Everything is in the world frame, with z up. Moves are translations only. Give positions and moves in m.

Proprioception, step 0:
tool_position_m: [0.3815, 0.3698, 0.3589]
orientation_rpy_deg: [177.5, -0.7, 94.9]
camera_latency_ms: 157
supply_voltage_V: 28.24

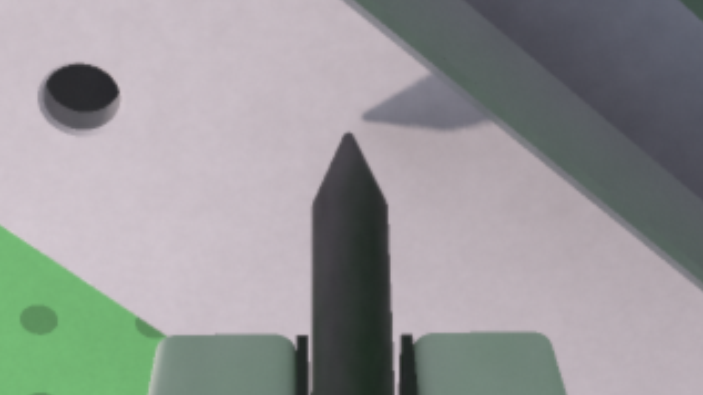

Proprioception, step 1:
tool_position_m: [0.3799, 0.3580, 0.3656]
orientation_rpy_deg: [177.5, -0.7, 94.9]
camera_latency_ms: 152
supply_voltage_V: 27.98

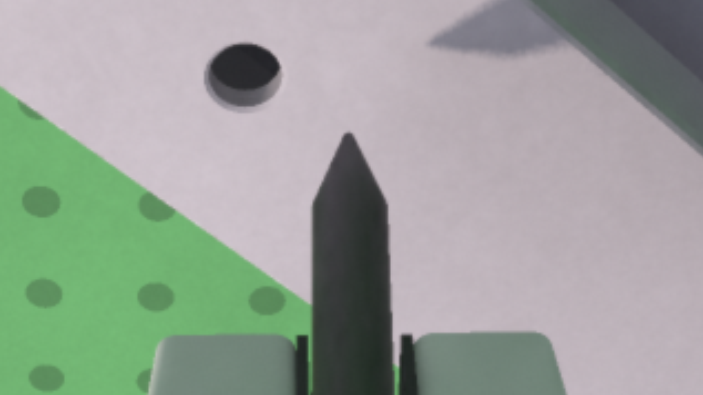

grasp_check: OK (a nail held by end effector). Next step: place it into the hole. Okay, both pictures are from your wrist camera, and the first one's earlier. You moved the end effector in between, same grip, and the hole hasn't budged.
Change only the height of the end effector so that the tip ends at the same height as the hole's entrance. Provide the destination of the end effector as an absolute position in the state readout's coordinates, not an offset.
[0.3799, 0.3580, 0.3570]
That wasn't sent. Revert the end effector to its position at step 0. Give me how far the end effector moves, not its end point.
[0.0016, 0.0118, -0.0067]
